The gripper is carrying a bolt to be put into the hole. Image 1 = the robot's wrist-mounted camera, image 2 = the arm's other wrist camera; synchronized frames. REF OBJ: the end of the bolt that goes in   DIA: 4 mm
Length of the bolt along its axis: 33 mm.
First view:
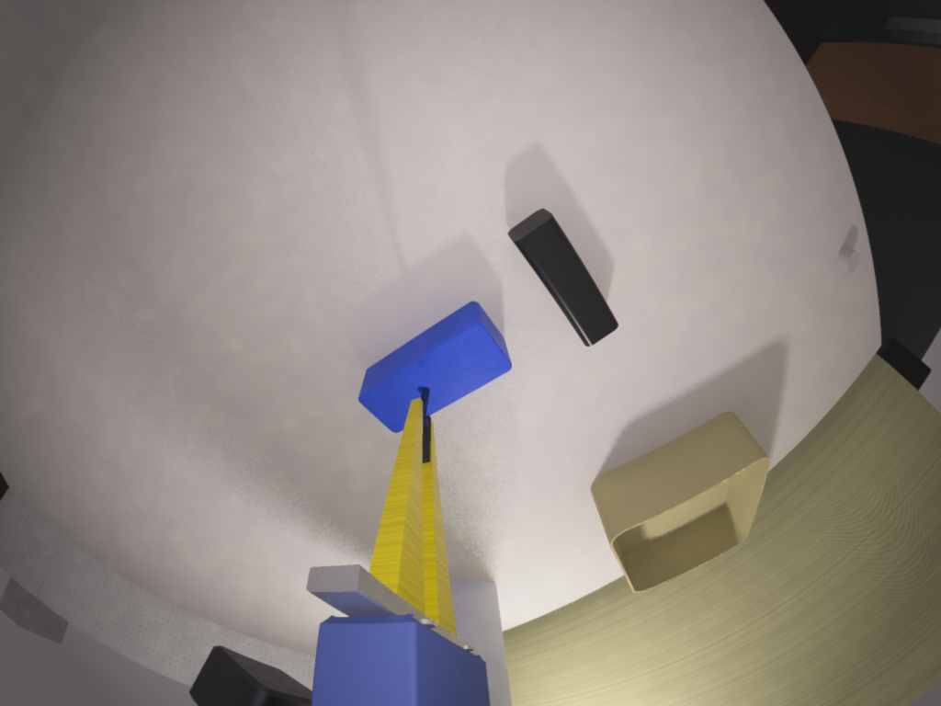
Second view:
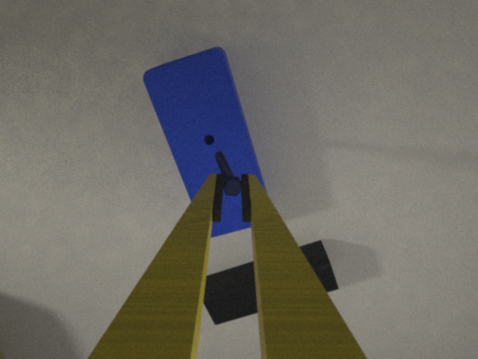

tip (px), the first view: (426, 389)
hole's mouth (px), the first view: (421, 389)
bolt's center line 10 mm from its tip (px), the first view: (424, 399)
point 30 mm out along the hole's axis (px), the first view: (419, 427)
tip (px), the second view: (219, 155)
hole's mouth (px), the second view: (209, 139)
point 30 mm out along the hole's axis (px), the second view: (203, 163)
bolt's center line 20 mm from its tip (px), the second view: (227, 173)
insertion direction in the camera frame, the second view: [-0.01, -0.39, 0.92]
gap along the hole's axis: 7.9 mm
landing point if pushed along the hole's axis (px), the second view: (220, 149)
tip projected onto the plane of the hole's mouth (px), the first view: (426, 380)
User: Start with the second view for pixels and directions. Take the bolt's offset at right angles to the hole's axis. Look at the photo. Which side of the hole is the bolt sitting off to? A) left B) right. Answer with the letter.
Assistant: B
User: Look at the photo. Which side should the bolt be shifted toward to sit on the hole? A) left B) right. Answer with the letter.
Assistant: A
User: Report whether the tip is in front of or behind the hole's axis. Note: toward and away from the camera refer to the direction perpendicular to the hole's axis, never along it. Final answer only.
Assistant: behind
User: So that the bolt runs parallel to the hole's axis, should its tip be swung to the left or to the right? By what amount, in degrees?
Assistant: right, 11°
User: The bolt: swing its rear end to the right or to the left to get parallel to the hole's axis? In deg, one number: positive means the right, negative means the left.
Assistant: -11
